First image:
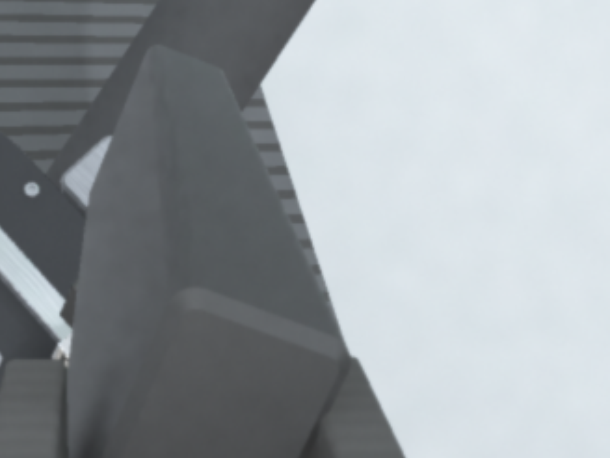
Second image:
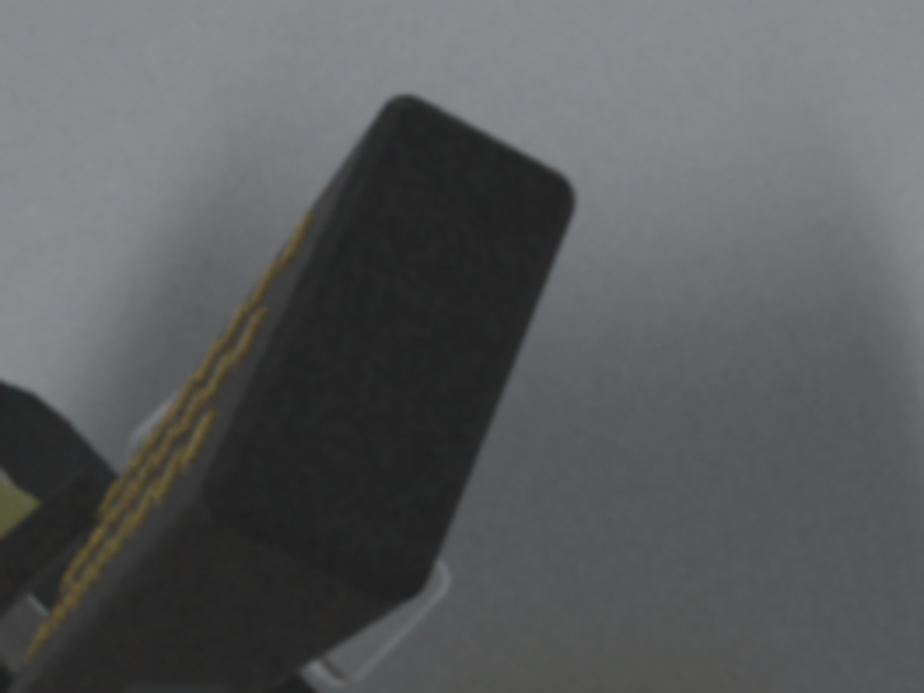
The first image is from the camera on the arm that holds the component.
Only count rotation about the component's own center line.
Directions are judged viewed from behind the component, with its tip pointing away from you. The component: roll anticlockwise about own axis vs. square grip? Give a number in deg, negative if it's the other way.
-22
